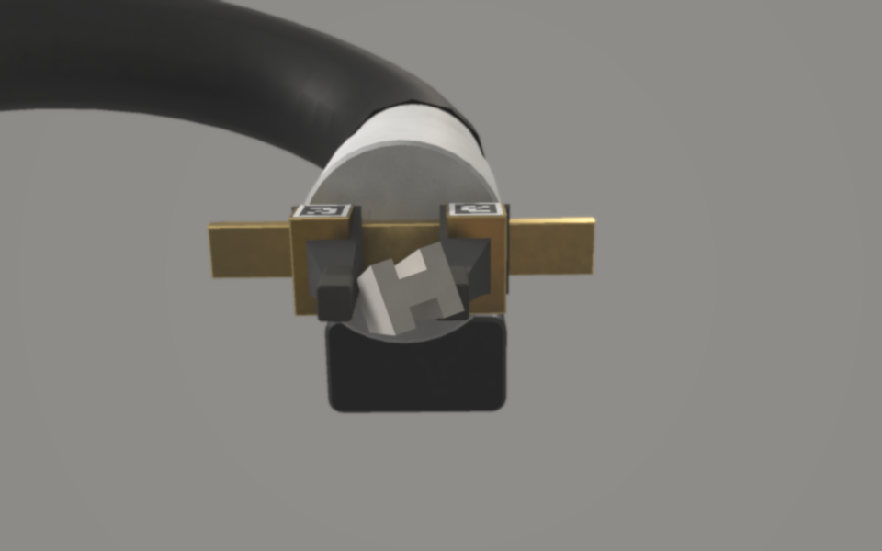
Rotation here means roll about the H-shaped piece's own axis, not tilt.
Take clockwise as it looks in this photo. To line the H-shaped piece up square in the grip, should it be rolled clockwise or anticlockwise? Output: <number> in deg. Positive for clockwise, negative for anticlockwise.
+19.1

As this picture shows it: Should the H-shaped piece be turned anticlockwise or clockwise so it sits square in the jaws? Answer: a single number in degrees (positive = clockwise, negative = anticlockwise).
+19.1

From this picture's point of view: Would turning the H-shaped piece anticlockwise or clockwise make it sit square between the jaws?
clockwise

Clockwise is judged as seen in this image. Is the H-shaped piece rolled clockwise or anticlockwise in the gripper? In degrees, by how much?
19.1 deg anticlockwise
